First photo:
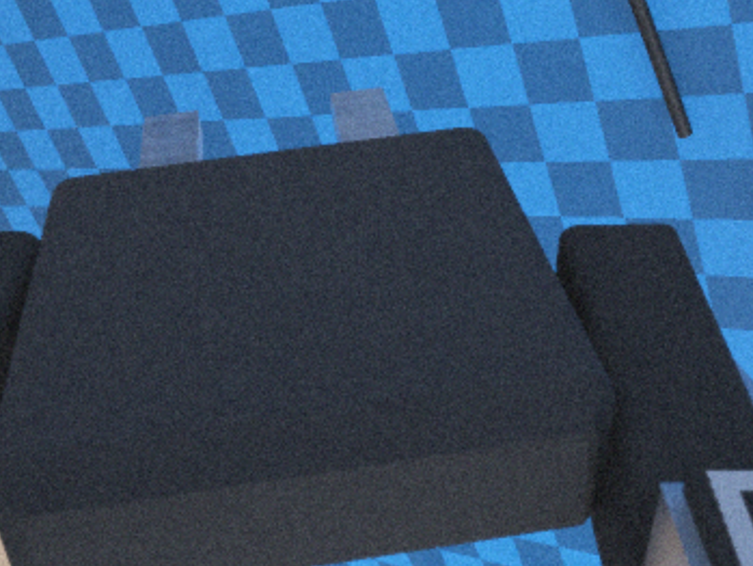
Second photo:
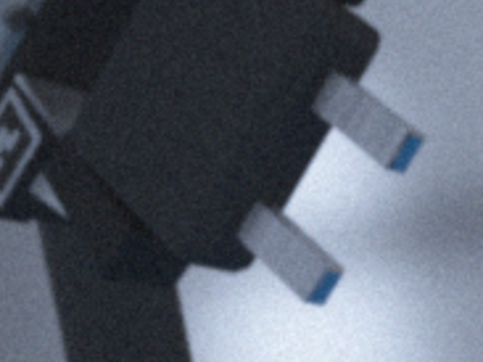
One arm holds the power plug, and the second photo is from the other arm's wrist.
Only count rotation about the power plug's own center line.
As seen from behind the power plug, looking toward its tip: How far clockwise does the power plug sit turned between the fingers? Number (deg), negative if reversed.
-3
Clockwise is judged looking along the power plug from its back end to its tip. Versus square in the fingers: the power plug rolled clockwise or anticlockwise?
Anticlockwise
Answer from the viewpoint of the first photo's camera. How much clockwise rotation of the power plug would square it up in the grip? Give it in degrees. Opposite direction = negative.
3
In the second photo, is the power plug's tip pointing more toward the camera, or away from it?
Toward
